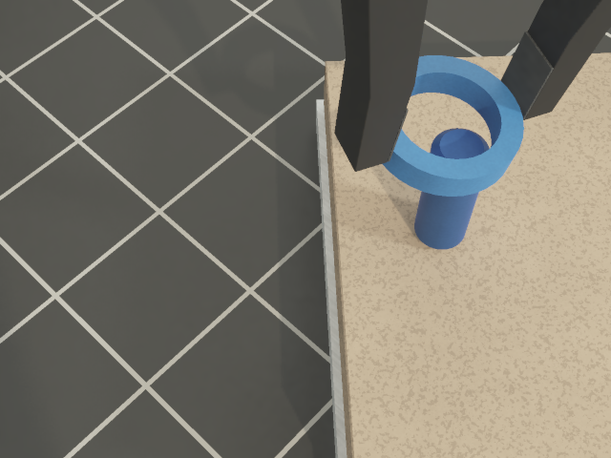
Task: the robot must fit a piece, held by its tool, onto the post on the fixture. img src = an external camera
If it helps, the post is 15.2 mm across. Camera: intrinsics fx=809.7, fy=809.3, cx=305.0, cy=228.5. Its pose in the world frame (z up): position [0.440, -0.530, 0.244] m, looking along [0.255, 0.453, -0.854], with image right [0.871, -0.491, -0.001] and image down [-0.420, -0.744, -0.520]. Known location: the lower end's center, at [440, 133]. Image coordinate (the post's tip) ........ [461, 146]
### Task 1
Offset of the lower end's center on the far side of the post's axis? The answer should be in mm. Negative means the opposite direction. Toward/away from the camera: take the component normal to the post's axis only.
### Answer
1

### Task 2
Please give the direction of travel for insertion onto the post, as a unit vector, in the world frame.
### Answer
[0.00, 0.00, -1.00]
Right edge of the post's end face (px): [483, 151]

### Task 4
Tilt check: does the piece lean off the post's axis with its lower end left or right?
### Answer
Left

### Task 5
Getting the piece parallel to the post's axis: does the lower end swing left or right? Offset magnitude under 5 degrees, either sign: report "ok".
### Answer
Right

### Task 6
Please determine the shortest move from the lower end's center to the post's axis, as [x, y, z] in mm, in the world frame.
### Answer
[3.8, -4.7, 0.0]

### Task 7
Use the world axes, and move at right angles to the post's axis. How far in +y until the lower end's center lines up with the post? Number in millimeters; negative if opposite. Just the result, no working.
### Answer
-5
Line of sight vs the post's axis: 38 degrees
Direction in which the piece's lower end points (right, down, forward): [-0.12, 0.49, 0.86]
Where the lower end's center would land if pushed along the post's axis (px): [438, 139]
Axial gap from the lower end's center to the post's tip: 2 mm
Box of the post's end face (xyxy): [439, 129, 483, 164]
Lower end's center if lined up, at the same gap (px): [463, 140]

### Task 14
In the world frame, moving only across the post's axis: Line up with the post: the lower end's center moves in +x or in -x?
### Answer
+x

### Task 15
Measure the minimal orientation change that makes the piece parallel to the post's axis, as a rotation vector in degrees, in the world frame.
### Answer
[-5, -5, 0]
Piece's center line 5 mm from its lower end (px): [445, 121]
